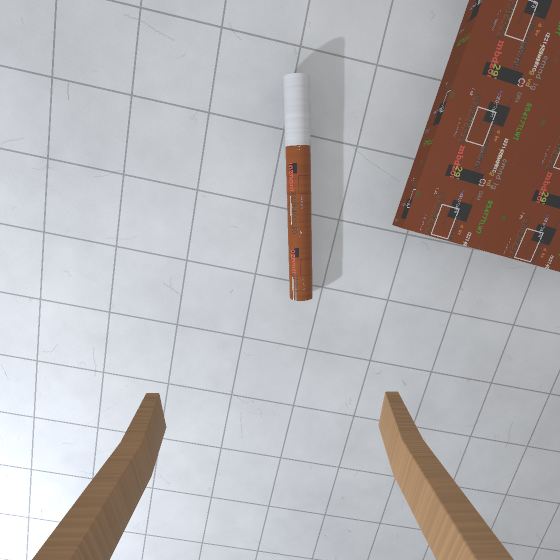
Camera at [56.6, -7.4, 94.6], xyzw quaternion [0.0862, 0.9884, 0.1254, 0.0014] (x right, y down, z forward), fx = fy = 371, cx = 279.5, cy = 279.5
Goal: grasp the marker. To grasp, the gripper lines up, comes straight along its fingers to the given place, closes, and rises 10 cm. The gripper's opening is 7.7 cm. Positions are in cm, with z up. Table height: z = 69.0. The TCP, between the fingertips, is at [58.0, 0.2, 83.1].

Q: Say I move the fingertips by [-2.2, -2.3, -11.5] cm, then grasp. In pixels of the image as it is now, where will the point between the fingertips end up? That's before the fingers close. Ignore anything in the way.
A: [300, 267]

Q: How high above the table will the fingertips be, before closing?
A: 2.6 cm

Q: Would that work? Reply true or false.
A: false

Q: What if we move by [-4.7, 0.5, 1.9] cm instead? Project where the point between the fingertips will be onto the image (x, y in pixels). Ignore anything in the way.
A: [427, 435]

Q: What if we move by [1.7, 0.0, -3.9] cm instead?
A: [236, 365]

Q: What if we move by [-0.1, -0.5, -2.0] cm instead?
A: [272, 369]

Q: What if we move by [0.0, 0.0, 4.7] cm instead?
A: [273, 531]

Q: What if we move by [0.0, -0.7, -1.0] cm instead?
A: [269, 378]

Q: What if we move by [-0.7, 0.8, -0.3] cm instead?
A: [295, 419]

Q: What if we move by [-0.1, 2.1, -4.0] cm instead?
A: [283, 398]
